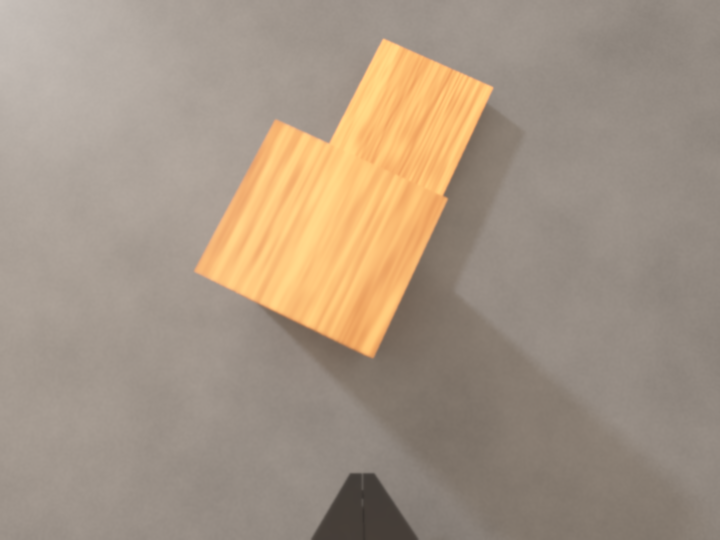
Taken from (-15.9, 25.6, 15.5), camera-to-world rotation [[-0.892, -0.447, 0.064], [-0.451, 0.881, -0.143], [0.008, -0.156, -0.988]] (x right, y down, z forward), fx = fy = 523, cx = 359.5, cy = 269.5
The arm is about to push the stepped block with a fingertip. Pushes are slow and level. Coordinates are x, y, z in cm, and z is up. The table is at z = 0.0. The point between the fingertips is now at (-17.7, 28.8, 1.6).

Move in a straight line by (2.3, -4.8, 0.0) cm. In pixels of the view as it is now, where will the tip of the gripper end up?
(368, 286)

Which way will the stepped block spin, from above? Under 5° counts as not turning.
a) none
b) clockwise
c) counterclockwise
c
